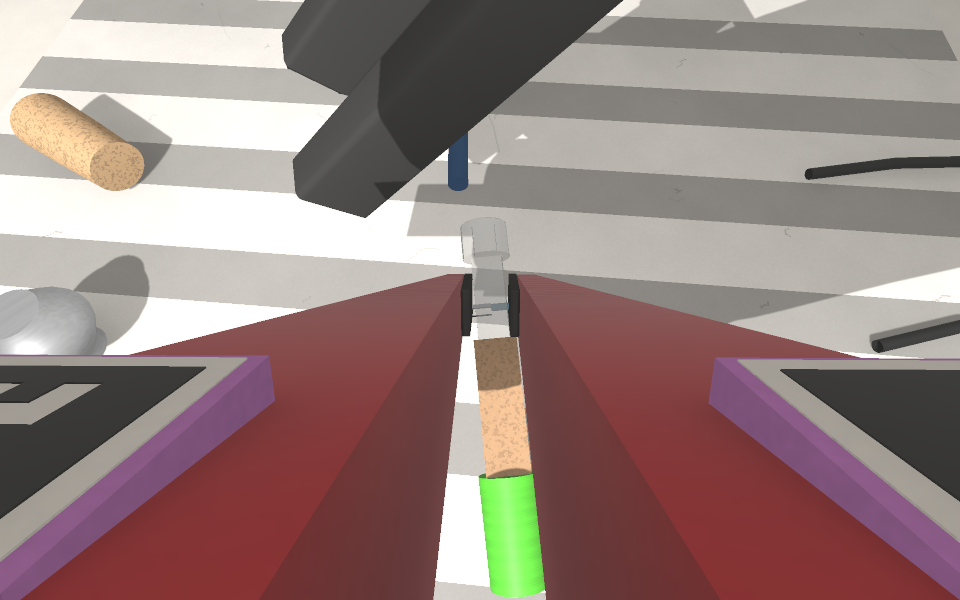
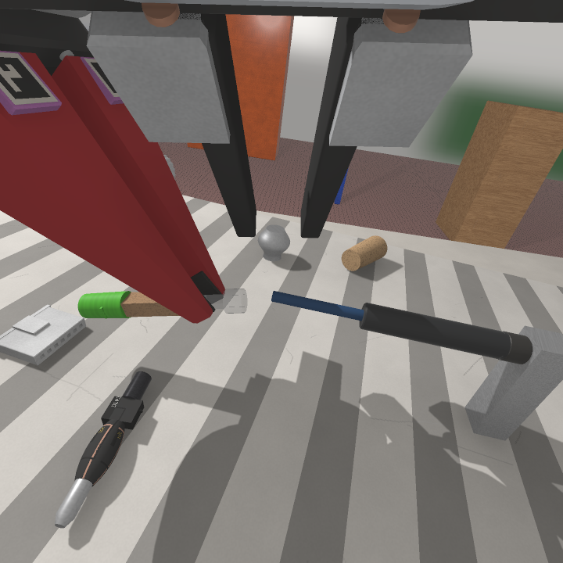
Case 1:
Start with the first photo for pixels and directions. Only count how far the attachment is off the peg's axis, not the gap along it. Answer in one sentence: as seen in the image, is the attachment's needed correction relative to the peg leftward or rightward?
Its needed correction is leftward.

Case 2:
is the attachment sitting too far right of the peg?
yes

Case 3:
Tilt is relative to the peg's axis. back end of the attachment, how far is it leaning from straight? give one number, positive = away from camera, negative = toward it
+14°

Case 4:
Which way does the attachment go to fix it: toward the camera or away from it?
Toward the camera, 1.3 mm.

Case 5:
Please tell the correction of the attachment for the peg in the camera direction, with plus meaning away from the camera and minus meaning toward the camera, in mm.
-1.3 mm

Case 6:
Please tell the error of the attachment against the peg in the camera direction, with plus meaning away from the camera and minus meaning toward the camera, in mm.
+1.3 mm

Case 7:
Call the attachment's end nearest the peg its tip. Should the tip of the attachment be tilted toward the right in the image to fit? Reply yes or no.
yes
